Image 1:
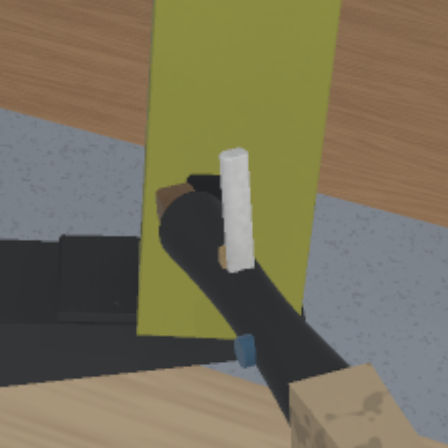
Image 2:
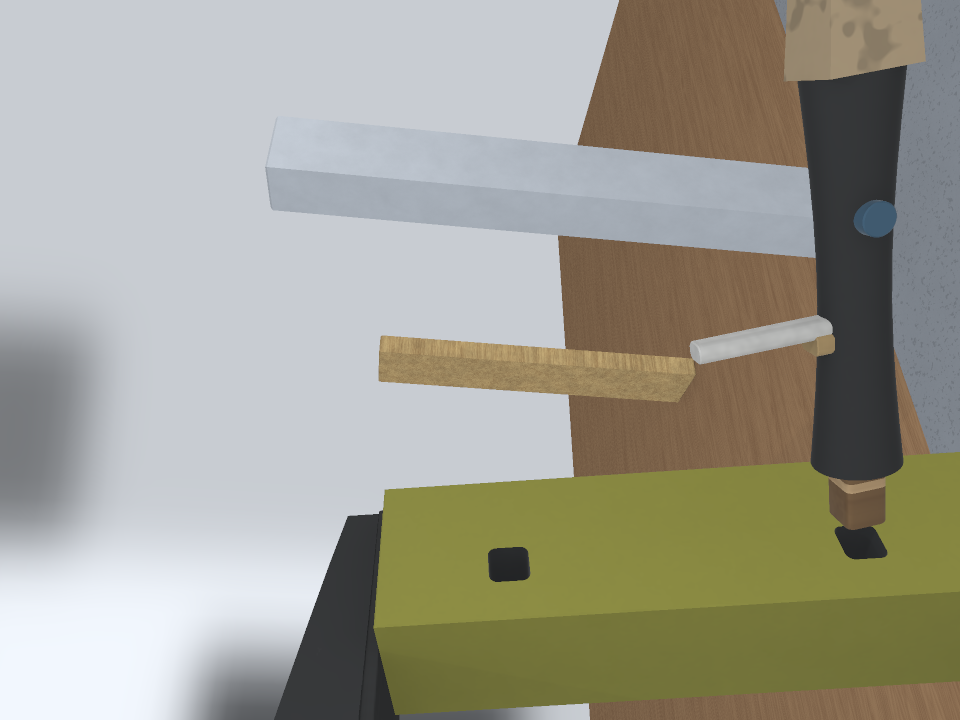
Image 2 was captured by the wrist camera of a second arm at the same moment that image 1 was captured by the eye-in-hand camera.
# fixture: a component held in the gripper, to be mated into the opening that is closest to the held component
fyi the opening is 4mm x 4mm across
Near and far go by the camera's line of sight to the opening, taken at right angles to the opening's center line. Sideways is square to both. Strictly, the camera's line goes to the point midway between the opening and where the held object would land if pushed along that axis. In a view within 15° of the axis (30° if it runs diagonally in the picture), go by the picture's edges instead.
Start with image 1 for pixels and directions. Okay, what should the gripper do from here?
Tilt the component's tail end 19° left and 5° away from the camera, pivoting on its tip. Roll it 7° clockwise, as seen from its tail end. Move the component 3.1 mm right and 3.8 mm away from the camera. Then guide it straight in.
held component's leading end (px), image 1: (173, 201)
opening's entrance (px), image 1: (205, 191)
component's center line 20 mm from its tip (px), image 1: (249, 302)
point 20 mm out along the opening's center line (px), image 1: (208, 308)
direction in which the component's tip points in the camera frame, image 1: [-0.32, -0.50, 0.80]
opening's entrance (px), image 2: (860, 541)
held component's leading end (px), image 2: (856, 517)
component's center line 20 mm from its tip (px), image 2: (854, 298)
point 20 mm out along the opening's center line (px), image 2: (919, 383)
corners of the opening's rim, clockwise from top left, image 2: (831, 526), (872, 524), (890, 557), (848, 559)
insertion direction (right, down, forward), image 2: [0.07, 0.78, 0.62]
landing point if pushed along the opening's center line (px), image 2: (836, 572)
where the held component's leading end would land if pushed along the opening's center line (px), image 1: (173, 158)
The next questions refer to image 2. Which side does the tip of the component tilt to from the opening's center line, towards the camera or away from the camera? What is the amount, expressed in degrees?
12° towards
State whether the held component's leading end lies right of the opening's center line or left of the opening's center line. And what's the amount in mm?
1.0 mm left
